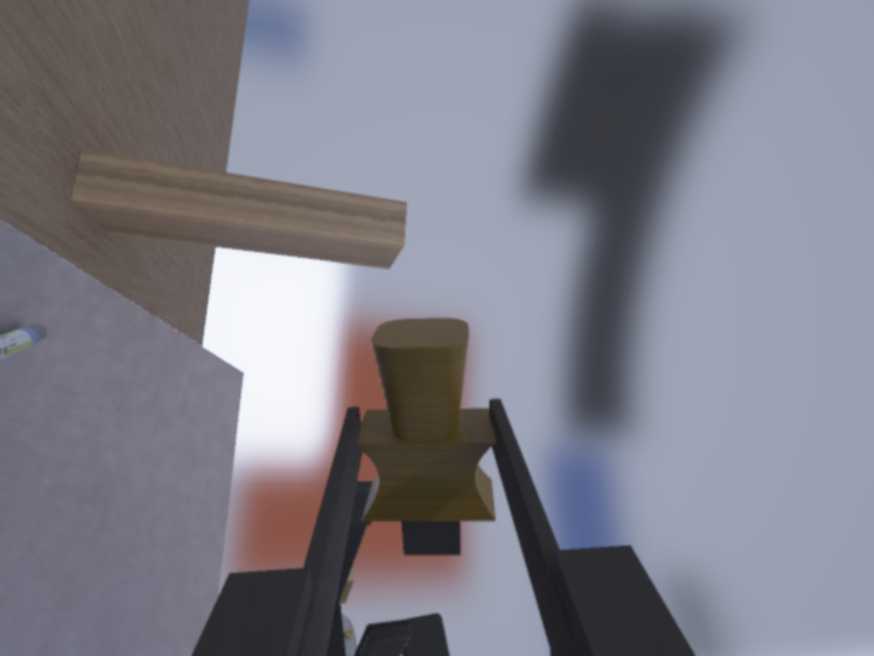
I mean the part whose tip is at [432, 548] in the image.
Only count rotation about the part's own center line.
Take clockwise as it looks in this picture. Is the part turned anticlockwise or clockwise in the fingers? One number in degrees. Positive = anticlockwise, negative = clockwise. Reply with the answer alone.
-6

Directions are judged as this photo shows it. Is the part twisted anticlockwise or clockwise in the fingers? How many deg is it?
Clockwise, 6°
